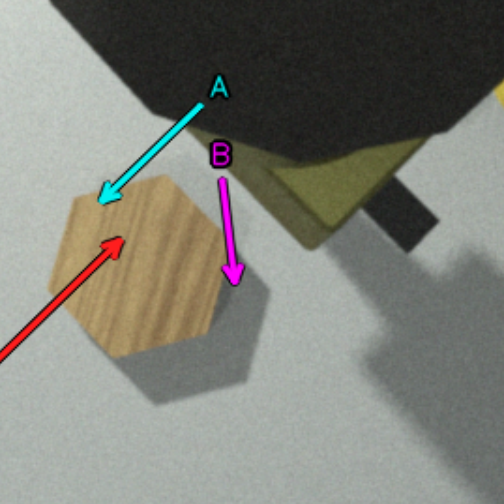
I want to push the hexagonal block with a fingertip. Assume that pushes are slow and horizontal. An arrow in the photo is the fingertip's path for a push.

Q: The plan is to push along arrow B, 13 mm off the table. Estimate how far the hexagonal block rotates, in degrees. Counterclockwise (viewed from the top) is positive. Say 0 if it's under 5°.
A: -24
